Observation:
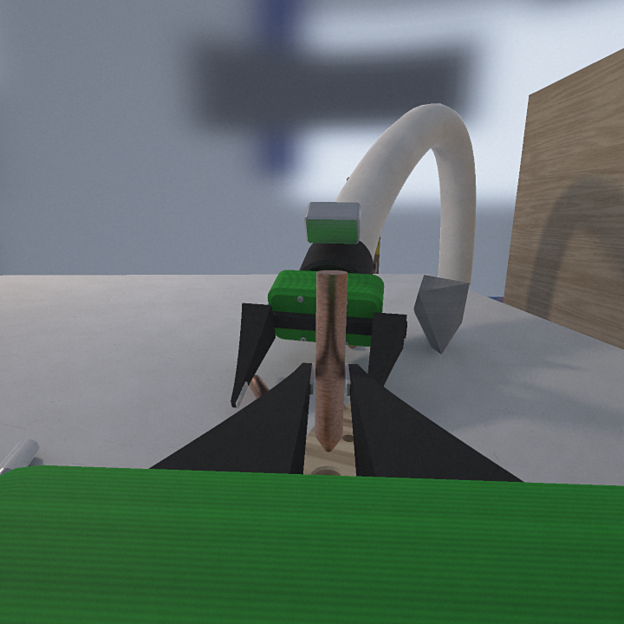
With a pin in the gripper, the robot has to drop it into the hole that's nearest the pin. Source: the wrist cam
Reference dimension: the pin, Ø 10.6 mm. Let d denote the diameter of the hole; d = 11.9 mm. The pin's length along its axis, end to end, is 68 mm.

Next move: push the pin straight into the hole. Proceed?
Yes. It's lined up and straight, so push it straight in.

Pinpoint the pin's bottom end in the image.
[328, 449]

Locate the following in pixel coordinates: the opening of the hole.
[327, 477]

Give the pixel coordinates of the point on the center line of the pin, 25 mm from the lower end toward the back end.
[329, 389]

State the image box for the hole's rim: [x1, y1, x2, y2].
[312, 467, 343, 487]

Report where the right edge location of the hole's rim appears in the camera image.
[343, 477]

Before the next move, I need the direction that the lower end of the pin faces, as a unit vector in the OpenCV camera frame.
[-0.01, 0.97, 0.23]

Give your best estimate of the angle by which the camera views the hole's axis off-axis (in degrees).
53

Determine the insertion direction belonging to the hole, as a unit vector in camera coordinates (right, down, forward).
[-0.01, 0.97, 0.23]

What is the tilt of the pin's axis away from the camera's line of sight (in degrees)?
57

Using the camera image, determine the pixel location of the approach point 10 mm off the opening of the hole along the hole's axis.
[328, 454]

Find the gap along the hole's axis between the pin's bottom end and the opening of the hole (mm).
11.8

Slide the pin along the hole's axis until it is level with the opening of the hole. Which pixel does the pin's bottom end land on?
[328, 476]
